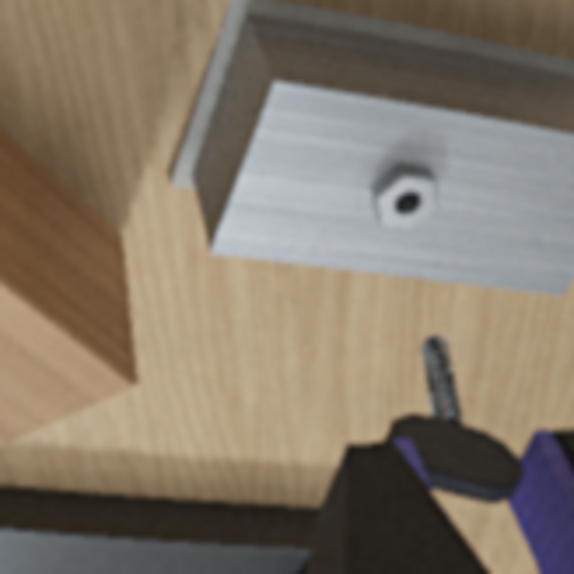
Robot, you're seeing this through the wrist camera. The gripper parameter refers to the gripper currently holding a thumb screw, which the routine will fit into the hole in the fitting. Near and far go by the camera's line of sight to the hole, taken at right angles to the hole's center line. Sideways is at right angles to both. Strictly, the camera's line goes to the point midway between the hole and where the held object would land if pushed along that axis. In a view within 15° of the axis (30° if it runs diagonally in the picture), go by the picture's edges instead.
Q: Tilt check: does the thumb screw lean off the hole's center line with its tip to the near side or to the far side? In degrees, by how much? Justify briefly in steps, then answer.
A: If it were straight, the thumb screw would be seen about 51° from end-on
It's seen about 29° from end-on
Its rear end leans 51 - 29 = 22° to the near side, so its tip points to the far side
Final answer: far side, 22°
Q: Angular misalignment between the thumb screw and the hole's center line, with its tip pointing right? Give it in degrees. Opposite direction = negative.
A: +5
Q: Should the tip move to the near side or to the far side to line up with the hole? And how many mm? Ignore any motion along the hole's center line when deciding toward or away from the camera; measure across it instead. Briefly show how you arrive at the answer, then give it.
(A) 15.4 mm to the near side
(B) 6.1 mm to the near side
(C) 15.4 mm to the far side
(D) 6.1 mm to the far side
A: Tip at (434, 347), hole at (408, 203)
Gap along the axis ≈ 21.0 mm
Pushed straight in, it lands at (393, 242)
Its miss has a component of 29.9 px to the far side
Scale that way ≈ 4.91 px/mm
Offset = 29.9 / 4.91 = 6.1 mm
Final answer: B
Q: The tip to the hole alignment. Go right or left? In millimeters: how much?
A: right, 4.3 mm
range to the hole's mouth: 17.2 cm
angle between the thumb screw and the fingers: 23°
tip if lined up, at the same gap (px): (452, 306)
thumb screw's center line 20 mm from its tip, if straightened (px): (477, 464)
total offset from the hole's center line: 7.4 mm
